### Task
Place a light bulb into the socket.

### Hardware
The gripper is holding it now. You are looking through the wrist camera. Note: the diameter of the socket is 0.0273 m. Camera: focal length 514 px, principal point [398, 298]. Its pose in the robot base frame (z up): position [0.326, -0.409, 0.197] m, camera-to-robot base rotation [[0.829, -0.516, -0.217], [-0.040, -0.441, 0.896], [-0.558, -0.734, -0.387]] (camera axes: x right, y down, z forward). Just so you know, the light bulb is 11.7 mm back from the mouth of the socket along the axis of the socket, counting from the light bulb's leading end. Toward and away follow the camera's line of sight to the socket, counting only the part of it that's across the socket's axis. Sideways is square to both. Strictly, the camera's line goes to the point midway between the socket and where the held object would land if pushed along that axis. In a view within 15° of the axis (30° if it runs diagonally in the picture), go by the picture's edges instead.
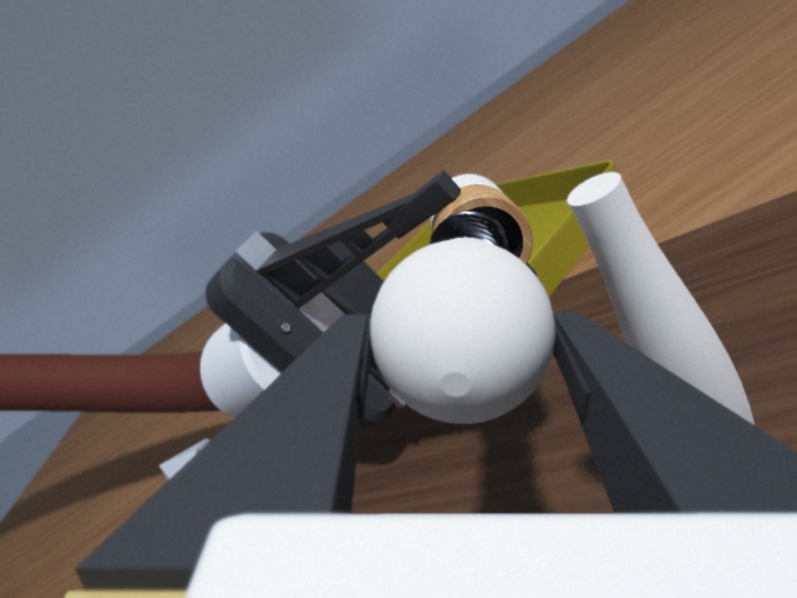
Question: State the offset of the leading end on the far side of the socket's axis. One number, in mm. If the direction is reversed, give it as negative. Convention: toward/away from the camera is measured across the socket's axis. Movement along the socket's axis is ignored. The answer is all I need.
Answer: -5
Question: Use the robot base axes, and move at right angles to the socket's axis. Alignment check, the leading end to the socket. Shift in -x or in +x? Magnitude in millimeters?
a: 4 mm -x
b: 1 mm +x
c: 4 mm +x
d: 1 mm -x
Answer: c
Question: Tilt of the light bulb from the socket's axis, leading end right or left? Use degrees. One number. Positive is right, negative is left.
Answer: 10
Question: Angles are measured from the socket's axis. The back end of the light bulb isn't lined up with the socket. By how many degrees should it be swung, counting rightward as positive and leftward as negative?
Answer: +10°
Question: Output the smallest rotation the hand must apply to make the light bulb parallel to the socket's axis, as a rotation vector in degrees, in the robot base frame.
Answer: [-1, 1, 10]
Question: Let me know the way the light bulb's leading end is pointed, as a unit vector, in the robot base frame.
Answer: [0.18, 0.98, -0.09]
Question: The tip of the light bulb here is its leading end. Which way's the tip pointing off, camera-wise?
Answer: Toward the camera.
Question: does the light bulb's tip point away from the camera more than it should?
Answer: no
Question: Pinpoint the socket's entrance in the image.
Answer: [484, 245]
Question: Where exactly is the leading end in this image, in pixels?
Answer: [468, 247]
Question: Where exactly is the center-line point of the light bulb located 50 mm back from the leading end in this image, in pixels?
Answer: [461, 323]
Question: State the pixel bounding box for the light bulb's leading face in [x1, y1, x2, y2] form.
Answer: [433, 212, 505, 279]
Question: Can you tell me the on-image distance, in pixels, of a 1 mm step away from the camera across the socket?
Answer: 2.7
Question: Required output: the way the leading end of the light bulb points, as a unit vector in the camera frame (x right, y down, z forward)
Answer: [0.16, -0.46, 0.88]
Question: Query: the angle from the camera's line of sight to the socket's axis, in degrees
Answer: 17°
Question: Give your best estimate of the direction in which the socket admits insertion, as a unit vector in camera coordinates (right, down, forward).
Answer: [0.02, -0.36, 0.93]
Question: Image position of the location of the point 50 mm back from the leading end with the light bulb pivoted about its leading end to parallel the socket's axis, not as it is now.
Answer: [491, 303]
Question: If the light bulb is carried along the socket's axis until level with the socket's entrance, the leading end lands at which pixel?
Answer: [465, 238]
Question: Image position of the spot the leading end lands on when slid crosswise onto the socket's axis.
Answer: [488, 254]
